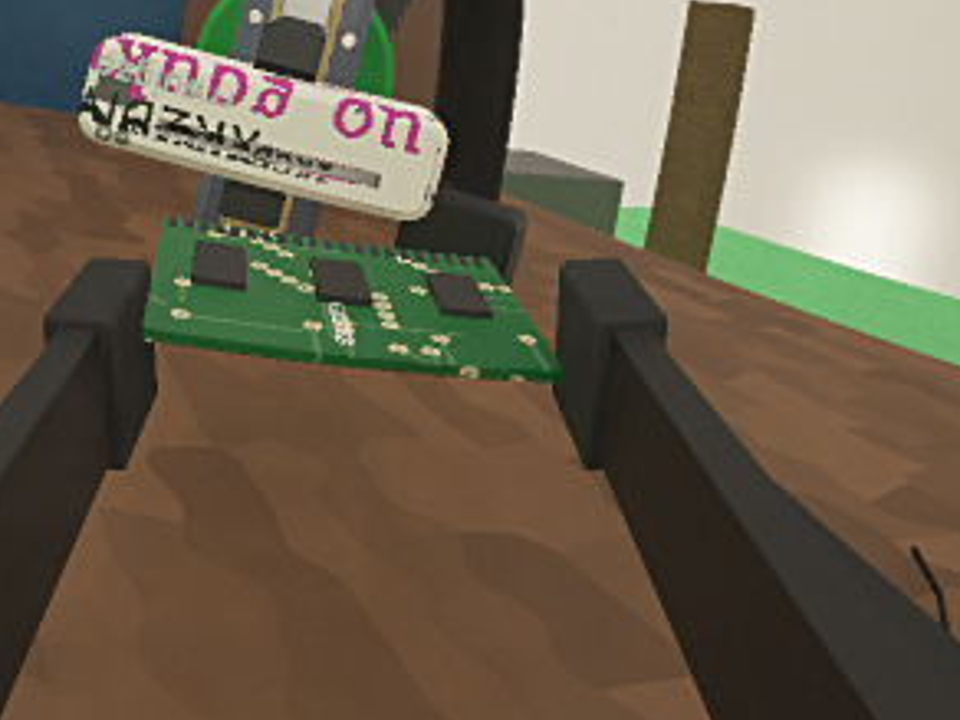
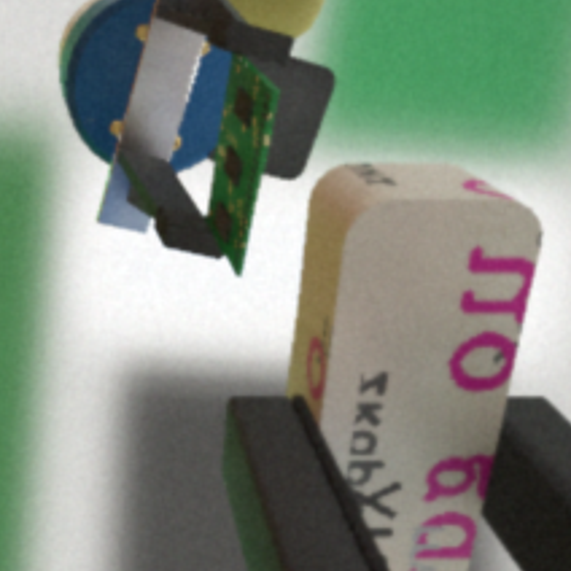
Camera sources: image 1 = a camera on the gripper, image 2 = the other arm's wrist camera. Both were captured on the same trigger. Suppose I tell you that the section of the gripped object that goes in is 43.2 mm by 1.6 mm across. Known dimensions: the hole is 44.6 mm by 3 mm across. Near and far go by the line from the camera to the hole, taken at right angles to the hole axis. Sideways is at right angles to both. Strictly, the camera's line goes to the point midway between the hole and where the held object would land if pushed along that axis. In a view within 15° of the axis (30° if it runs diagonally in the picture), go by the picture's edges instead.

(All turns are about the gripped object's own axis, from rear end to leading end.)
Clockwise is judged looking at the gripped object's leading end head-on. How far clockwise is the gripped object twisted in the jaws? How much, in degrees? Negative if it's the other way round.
-10.3
